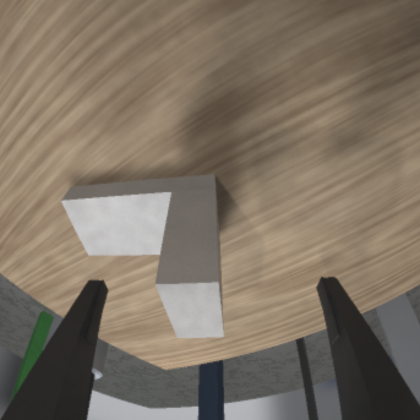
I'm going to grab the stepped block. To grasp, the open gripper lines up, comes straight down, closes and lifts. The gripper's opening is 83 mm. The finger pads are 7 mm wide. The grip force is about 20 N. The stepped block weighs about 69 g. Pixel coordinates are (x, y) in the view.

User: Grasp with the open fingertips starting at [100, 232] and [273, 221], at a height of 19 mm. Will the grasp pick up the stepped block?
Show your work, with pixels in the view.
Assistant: Way in: clear.
The fingers overlap it by 43 mm from their tips.
Width at the pads: 19 mm
Once gripped, the pads press on it head-on.
Weight: about 69 g
Center of mass: [167, 239], 15 mm horizontally from the middle of where it's gripped
The pads can hold that.
Answer: Yes.
